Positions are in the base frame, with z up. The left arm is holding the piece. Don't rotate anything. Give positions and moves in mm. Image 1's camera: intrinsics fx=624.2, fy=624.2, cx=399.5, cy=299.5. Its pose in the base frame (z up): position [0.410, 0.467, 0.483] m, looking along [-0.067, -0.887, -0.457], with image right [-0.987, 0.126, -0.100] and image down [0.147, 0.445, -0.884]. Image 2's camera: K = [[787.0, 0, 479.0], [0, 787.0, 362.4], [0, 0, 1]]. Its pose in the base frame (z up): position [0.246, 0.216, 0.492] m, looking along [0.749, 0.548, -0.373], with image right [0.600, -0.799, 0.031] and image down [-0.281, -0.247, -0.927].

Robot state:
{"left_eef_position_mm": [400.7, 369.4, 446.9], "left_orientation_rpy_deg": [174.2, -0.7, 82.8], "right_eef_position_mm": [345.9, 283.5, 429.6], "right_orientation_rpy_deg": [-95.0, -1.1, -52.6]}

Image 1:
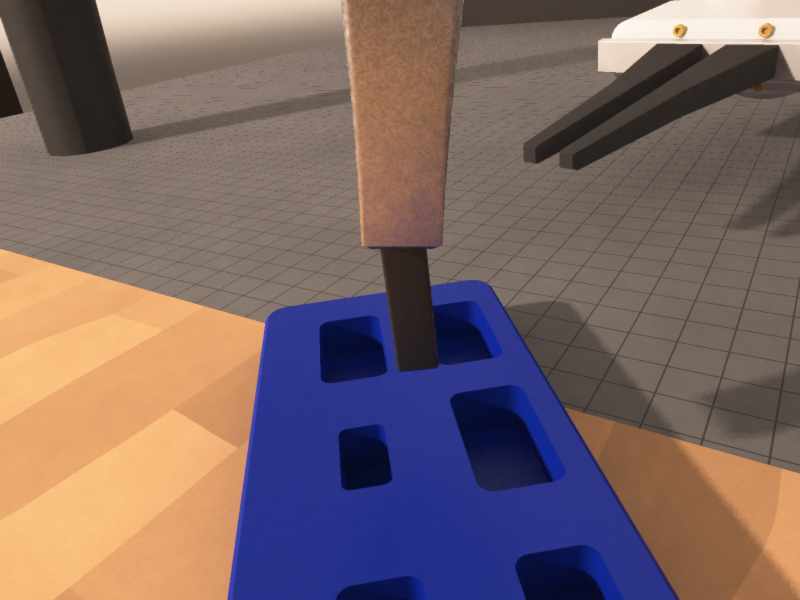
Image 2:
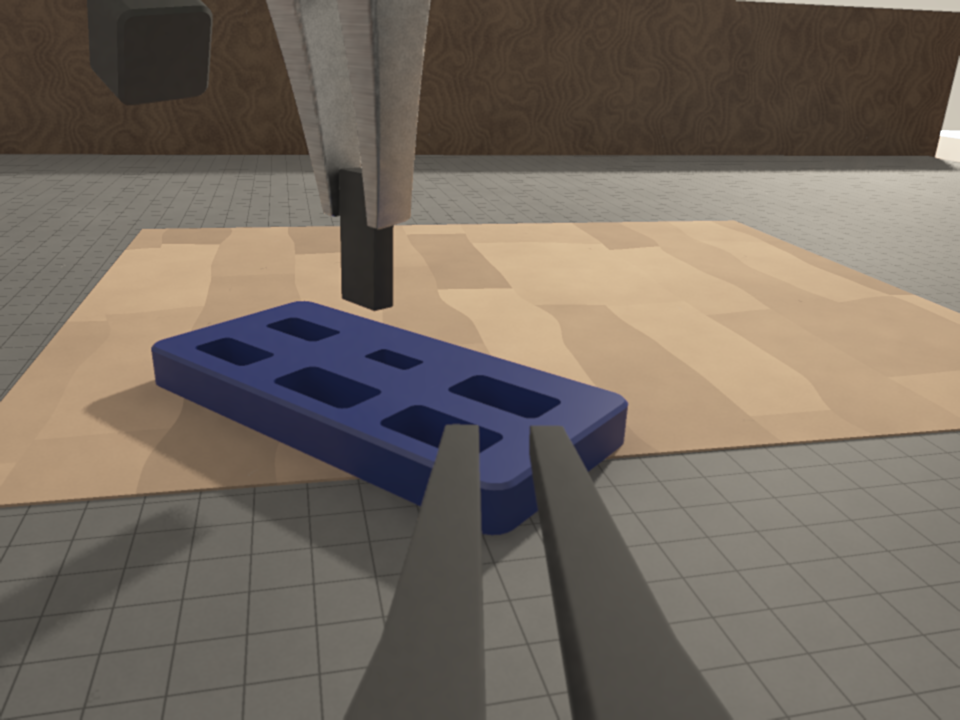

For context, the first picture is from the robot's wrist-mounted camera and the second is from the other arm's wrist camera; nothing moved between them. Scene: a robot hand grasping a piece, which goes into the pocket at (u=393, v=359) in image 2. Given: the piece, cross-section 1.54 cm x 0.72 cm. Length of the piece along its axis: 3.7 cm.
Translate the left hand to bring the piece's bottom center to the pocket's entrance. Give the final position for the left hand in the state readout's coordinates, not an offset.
[413.5, 371.1, 425.5]

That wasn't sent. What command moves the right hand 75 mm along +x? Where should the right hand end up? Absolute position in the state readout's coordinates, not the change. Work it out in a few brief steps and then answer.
Now at [345.9, 283.5, 429.6]
Move by [75.0, 0.0, 0.0]
x: 345.9 + 75.0 = 420.9
y: 283.5 + 0.0 = 283.5
z: 429.6 + 0.0 = 429.6
So: [420.9, 283.5, 429.6]

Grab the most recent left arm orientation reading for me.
[174.2, -0.7, 82.8]
